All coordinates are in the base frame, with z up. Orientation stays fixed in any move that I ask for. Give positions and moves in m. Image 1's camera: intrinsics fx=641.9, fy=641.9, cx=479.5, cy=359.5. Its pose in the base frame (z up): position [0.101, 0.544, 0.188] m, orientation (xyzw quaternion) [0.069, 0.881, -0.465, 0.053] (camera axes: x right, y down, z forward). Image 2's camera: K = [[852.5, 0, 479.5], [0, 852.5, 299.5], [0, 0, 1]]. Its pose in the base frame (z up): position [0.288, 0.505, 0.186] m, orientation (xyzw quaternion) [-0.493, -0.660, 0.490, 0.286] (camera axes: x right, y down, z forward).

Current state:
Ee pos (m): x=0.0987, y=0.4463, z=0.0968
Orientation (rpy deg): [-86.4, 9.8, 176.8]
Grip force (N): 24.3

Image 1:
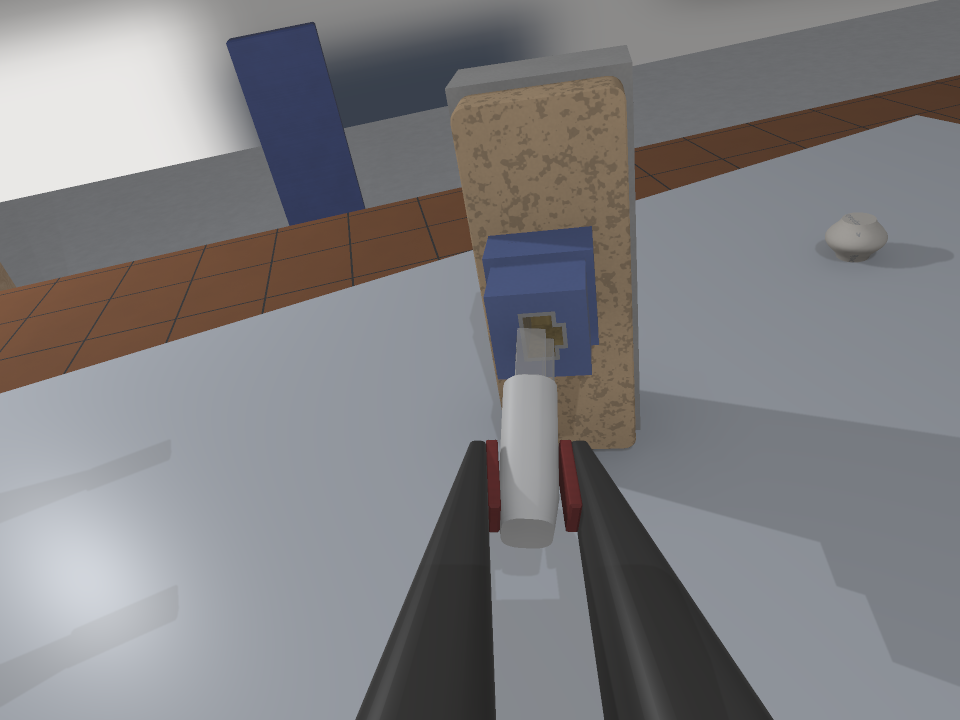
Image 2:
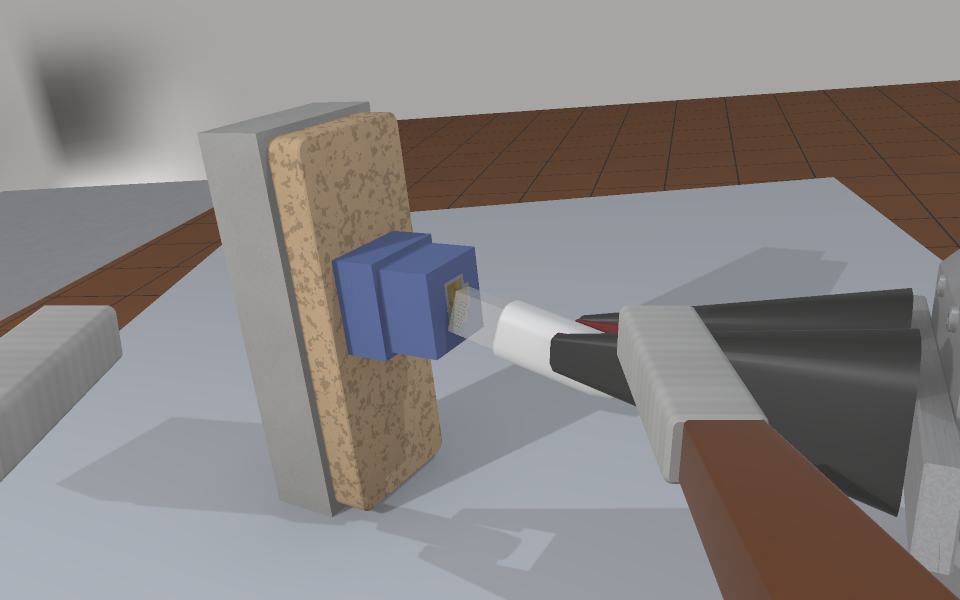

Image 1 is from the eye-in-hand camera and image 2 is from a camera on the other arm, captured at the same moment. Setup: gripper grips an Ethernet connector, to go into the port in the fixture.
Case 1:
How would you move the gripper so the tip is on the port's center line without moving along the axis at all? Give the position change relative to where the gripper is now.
x=-0.0021, y=0.0004, z=0.0007

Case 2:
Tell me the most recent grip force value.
24.3 N
